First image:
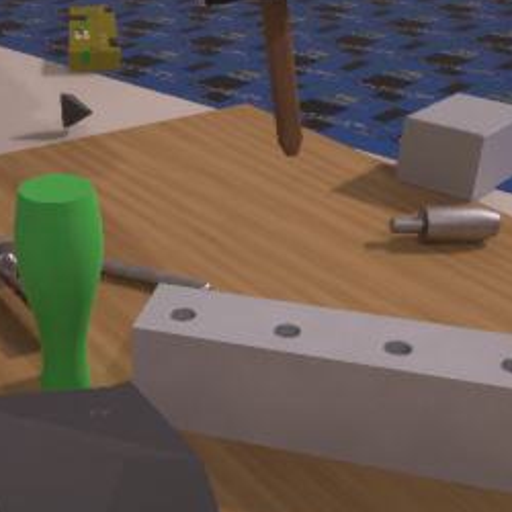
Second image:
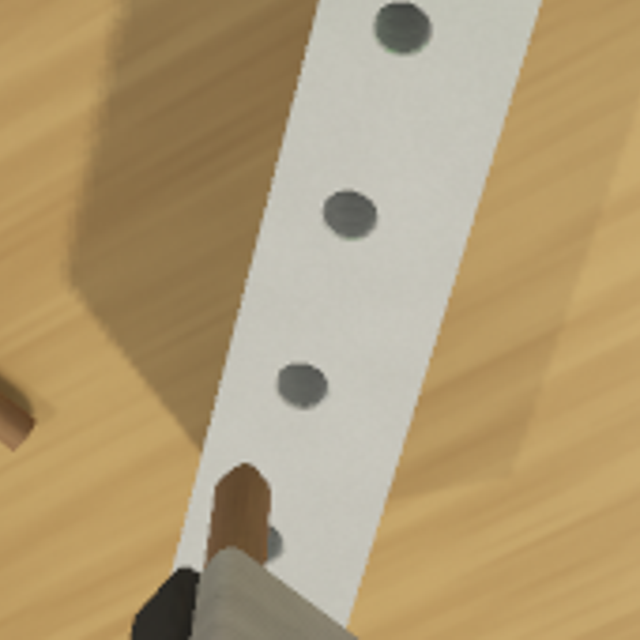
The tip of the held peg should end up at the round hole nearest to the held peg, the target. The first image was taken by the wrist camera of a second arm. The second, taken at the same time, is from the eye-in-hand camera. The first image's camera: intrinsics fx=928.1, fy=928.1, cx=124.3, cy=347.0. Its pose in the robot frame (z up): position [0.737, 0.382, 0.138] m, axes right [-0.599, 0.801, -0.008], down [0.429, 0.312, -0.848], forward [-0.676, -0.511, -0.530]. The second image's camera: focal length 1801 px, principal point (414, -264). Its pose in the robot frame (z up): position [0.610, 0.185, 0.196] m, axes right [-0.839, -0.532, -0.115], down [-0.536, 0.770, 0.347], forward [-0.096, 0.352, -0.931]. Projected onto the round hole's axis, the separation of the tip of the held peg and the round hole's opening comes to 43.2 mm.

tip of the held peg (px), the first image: (292, 155)
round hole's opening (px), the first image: (286, 330)
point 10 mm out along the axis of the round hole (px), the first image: (290, 292)
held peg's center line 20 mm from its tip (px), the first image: (280, 54)
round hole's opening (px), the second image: (349, 215)
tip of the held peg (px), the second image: (244, 475)
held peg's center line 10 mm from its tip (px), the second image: (237, 543)
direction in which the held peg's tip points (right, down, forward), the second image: [-0.03, -0.16, 0.99]
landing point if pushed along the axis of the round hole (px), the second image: (323, 193)
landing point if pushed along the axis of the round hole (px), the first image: (275, 336)

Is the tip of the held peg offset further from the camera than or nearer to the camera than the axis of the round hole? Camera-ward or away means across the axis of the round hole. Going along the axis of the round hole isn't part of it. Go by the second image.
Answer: nearer

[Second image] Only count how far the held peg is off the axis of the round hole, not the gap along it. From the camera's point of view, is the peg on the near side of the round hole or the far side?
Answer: The near side.

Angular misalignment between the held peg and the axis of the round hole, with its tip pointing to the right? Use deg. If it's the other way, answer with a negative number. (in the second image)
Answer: -5

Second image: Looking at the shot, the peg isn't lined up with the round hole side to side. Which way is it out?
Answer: Left

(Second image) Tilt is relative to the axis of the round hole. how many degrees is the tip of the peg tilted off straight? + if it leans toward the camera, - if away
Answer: -13°

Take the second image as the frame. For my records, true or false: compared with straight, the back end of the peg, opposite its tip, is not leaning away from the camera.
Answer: True

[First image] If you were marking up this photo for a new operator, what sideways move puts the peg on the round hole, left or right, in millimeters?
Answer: Right, 2.3 mm

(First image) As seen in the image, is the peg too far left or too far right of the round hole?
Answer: Too far left
